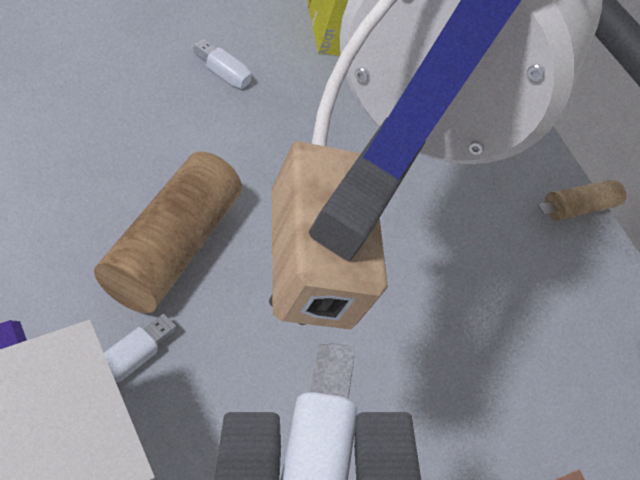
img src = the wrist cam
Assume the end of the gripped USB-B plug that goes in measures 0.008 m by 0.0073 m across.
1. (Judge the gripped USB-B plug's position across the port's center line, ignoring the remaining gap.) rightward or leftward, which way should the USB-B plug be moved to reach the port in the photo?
leftward

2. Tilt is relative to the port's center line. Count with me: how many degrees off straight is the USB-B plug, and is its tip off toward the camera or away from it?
4 degrees, away from the camera.

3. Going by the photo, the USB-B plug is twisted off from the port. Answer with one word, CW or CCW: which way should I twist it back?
CW

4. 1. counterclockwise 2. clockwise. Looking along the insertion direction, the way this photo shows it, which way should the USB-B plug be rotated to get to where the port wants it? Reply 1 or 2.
2

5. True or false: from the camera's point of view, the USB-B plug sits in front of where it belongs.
True

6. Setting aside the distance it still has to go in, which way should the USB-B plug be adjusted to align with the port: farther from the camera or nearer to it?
Farther

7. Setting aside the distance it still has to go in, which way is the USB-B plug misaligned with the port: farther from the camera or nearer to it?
Nearer

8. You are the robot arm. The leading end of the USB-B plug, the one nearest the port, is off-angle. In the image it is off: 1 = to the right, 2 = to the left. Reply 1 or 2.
1

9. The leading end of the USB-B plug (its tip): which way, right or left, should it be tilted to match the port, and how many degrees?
Left, 12°

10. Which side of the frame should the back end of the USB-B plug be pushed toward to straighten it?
Right
